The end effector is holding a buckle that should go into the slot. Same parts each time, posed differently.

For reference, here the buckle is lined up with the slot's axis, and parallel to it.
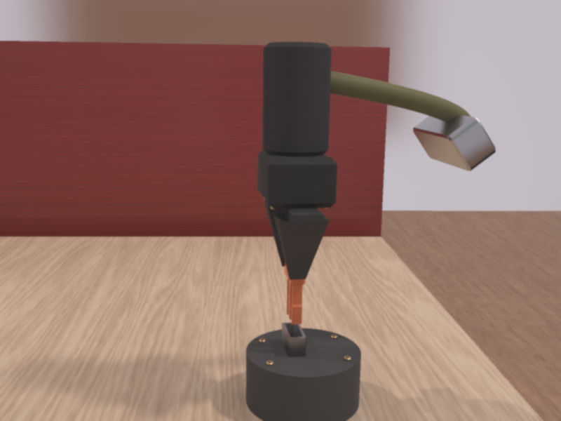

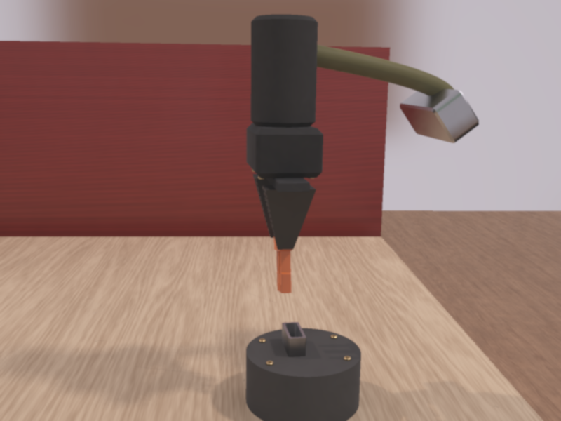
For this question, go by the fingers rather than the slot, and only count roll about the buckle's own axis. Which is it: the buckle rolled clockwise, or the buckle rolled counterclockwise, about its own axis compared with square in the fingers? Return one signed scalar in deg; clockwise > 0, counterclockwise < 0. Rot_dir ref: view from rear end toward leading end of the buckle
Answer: 1
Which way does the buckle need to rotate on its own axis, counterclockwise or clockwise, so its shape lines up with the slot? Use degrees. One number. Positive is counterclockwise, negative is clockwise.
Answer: 1
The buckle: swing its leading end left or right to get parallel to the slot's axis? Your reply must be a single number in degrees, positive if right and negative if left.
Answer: -2
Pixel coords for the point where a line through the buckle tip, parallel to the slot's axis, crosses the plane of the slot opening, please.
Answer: (283, 327)
